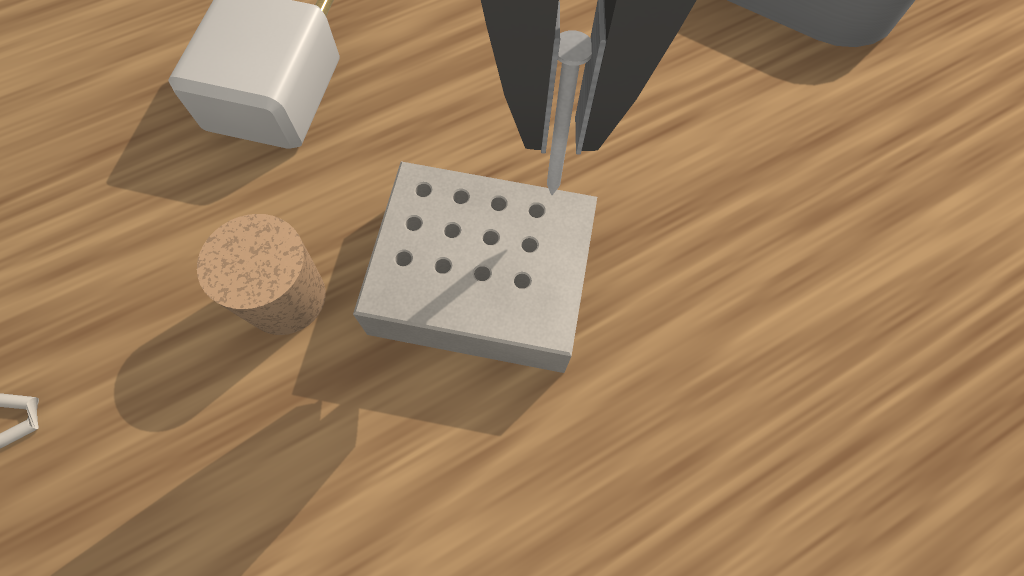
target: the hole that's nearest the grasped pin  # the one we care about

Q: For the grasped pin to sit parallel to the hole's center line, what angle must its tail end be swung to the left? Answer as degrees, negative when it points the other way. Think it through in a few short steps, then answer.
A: Tip at (551, 194)
30 mm back along its center line: (563, 114)
If it were straight, that would be at (563, 118)
The difference has a component of 0.9 px to the left
At about 4.9 px/mm, that's 0.9 / 4.9 = 0.2 mm
Its tail end leans asin(0.2 / 30) = 0° that way
So: 0

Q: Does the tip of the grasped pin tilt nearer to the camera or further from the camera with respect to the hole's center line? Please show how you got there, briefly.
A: Tip at (551, 194)
30 mm back along its center line: (563, 114)
If it were straight, that would be at (563, 118)
The difference has a component of 4.0 px further from the camera
At about 4.02 px/mm, that's 4.0 / 4.02 = 1.0 mm
Its tail end leans asin(1.0 / 30) = 2° that way, so its tip points nearer to the camera
So: Nearer

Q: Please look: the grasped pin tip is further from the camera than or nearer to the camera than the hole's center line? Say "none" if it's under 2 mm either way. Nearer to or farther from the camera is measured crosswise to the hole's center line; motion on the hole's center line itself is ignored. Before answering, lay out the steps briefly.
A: Tip at (551, 194), hole at (536, 210)
Gap along the axis ≈ 11.1 mm
Pushed straight in, it lands at (548, 215)
Its miss has a component of 3.9 px nearer to the camera
Scale that way ≈ 3.29 px/mm
Offset = 3.9 / 3.29 = 1.2 mm
So: none
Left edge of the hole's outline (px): (528, 209)
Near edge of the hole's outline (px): (535, 217)
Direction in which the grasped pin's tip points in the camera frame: [-0.03, 0.40, 0.92]
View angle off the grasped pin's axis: 33 deg
